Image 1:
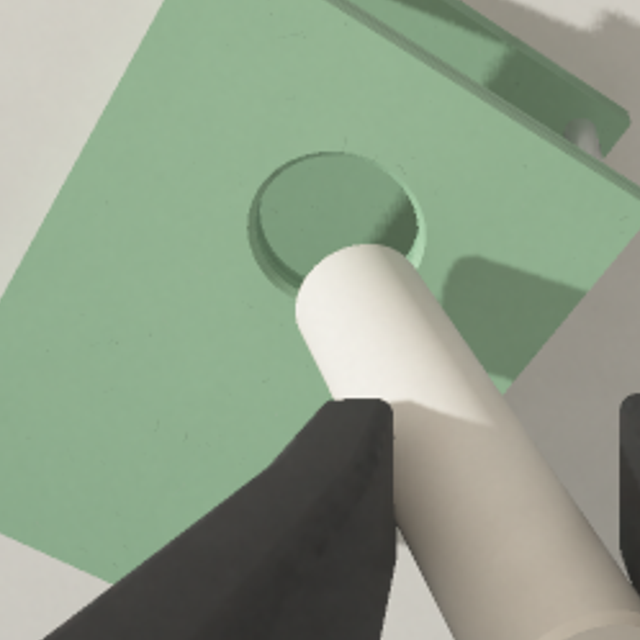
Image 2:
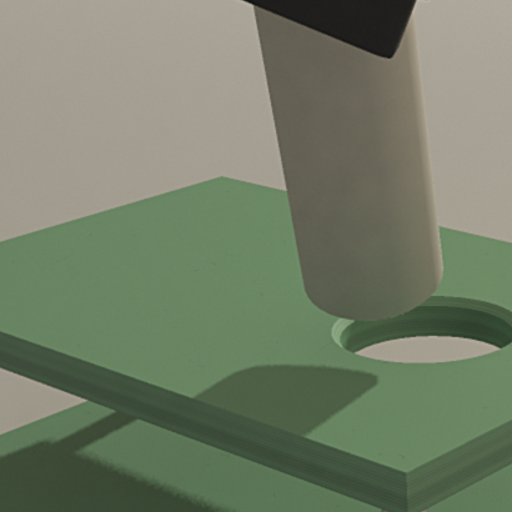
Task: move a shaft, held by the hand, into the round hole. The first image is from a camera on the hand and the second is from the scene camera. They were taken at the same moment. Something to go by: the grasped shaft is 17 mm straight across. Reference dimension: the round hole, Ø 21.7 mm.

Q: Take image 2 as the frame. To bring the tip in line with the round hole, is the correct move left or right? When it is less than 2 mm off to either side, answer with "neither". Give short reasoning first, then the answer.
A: Tip at (374, 280), round hole at (426, 327)
Gap along the axis ≈ 7.2 mm
Pushed straight in, it lands at (376, 335)
Its miss has a component of 50.7 px left
Scale that way ≈ 8.14 px/mm
Offset = 50.7 / 8.14 = 6.2 mm
Answer: Right
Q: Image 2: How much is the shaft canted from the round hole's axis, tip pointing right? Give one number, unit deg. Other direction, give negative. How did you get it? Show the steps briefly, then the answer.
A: Tip at (374, 280)
30 mm back along its center line: (343, 69)
If it were straight, that would be at (363, 33)
The difference has a component of 20.4 px left
At about 8.9 px/mm, that's 20.4 / 8.9 = 2.3 mm
Its tail end leans asin(2.3 / 30) = 4° that way, so its tip points right
Answer: 4
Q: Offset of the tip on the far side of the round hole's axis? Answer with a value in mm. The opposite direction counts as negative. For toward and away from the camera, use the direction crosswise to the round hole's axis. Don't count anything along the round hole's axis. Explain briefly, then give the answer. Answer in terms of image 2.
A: Image 2: tip at (374, 280), round hole at (426, 327)
Image 1: tip at (357, 299), round hole at (336, 233)
Let g be the gap along the axis, d the offset away from image 2's camera, and s the offset to the right in image 2
s ≈ -6.2 mm
In image 2 it looks 6.0 mm out along the axis: 0.94 g + 0.35 d + 0.01 s = 6.0
In image 1 it looks 4.2 mm across the axis (right is positive): -0.93 d - 0.36 s = 4.2
Solving: g = 7.2 mm, d = -2.1 mm
Answer: -2.1
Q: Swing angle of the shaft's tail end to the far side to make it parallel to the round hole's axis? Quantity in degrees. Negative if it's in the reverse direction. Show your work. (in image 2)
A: If it were straight, the shaft would be seen about 71° from end-on
It's seen about 51° from end-on
Its tail end leans 71 - 51 = 20° to the near side, so its tip points to the far side
Answer: 20
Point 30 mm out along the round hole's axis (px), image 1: (314, 356)
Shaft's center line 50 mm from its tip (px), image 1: (500, 543)
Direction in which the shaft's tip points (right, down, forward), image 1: [-0.35, -0.52, 0.78]
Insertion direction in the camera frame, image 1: [0.00, -0.54, 0.84]
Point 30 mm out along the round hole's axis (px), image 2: (419, 88)
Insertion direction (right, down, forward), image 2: [0.02, 0.94, 0.35]
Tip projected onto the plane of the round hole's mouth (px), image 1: (361, 272)
